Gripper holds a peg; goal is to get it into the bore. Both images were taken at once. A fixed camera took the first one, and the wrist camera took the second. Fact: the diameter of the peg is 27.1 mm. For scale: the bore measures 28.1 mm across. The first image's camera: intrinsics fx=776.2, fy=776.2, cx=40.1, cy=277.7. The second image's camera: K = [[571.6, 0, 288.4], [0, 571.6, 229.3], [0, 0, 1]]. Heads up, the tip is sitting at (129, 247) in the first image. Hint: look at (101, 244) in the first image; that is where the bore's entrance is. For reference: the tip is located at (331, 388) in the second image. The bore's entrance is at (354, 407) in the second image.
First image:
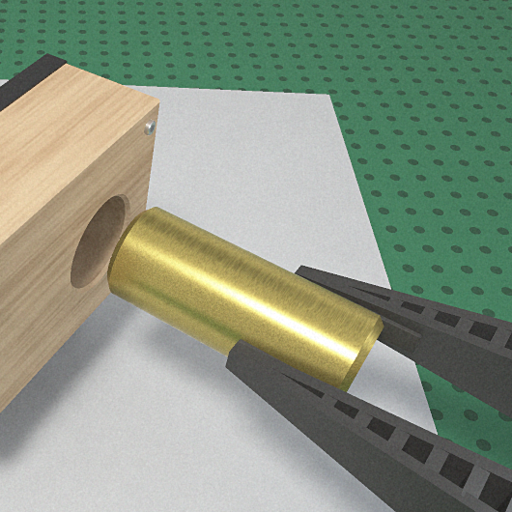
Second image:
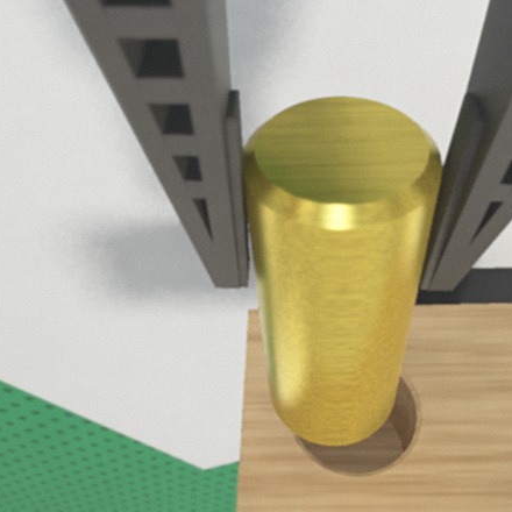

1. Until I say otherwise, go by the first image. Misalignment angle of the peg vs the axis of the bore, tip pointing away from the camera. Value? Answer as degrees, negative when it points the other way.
-2
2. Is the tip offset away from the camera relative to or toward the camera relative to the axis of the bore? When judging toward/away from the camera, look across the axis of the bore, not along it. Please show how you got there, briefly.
The first image: tip at (129, 247), bore at (101, 244)
The second image: tip at (331, 388), bore at (354, 407)
Let g be the gap along the axis, d the offset away from the first image's camera, and s the offset downward in the first image
s ≈ -2.6 mm
In the first image it looks 7.6 mm out along the axis: 0.93 g + 0.36 d = 7.6
In the second image it looks -5.2 mm across the axis (right is positive): -0.8 d + 0.6 s = -5.2
Solving: g = 6.4 mm, d = 4.6 mm
Answer: away
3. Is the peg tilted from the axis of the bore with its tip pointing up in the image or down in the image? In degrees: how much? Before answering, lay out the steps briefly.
Tip at (129, 247)
50 mm back along its center line: (296, 334)
If it were straight, that would be at (299, 329)
The difference has a component of 6.0 px down in the image
At about 3.96 px/mm, that's 6.0 / 3.96 = 1.5 mm
Its tail end leans asin(1.5 / 50) = 2° that way, so its tip points up in the image
Answer: 2° up
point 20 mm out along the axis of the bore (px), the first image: (164, 275)
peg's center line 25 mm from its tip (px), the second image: (334, 323)
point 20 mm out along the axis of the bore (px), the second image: (358, 364)
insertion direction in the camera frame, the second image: [0.04, 0.66, 0.75]
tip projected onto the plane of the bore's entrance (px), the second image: (331, 401)
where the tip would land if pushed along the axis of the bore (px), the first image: (110, 238)
